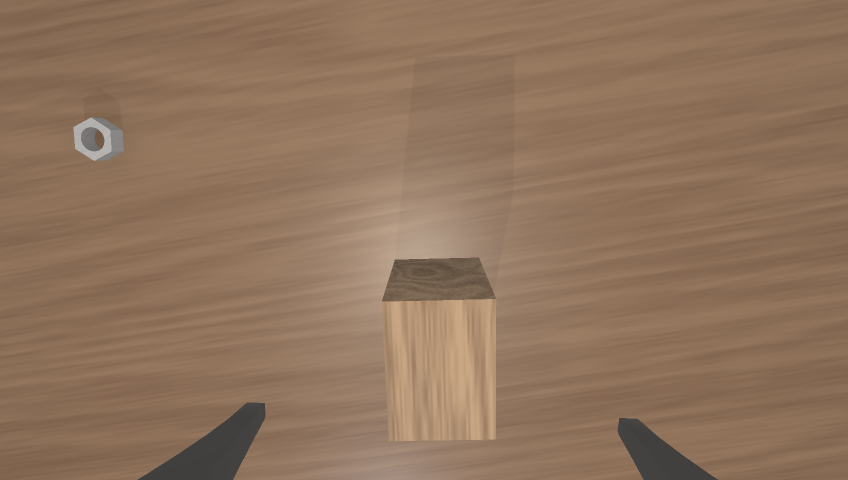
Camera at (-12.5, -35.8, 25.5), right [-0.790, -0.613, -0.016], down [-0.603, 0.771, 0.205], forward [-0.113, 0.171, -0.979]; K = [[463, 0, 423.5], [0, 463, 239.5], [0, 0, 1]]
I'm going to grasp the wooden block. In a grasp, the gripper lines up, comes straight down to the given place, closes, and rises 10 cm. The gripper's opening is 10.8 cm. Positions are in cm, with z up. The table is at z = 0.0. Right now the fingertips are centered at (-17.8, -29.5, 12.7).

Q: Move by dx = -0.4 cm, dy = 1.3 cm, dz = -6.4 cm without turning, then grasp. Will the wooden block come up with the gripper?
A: Yes.
